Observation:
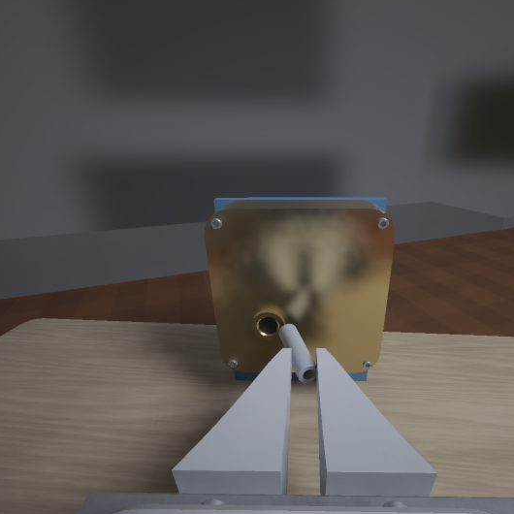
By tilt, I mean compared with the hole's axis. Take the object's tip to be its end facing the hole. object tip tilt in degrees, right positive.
-18
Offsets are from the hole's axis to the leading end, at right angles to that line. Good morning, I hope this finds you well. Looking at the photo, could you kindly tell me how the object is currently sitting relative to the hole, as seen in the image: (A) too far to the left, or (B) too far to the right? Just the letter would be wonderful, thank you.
B
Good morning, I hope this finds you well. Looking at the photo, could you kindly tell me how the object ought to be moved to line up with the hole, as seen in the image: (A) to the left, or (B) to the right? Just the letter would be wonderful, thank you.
A
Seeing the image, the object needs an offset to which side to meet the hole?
The left
